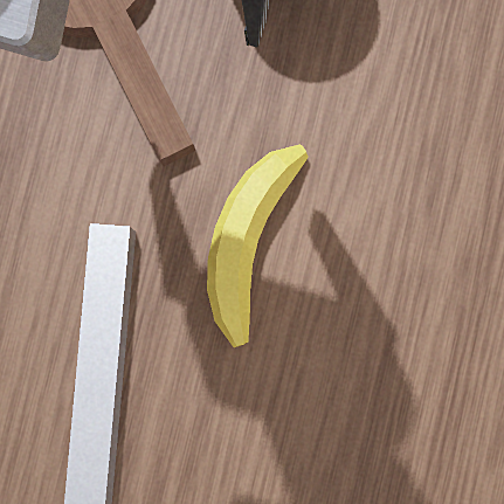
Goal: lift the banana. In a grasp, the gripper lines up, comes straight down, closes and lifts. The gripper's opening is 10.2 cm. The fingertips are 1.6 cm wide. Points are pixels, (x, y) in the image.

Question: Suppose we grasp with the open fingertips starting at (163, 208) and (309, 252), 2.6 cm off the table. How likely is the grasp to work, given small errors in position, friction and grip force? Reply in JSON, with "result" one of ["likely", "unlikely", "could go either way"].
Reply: {"result": "could go either way"}
